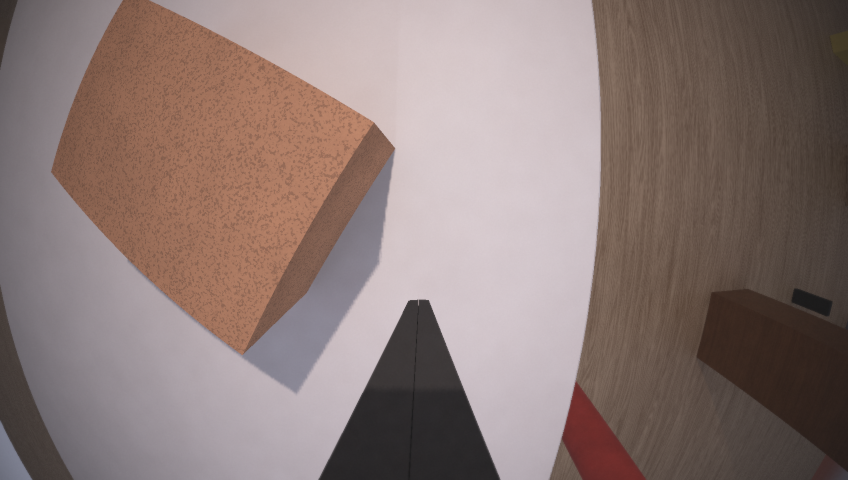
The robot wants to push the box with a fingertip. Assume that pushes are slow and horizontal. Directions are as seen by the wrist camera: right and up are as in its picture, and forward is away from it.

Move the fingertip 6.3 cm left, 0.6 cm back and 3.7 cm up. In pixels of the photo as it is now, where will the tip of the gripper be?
(256, 208)

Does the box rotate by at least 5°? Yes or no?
No

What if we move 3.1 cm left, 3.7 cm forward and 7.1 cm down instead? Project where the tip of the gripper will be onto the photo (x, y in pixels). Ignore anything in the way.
(361, 419)

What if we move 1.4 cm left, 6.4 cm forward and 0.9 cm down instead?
(396, 299)
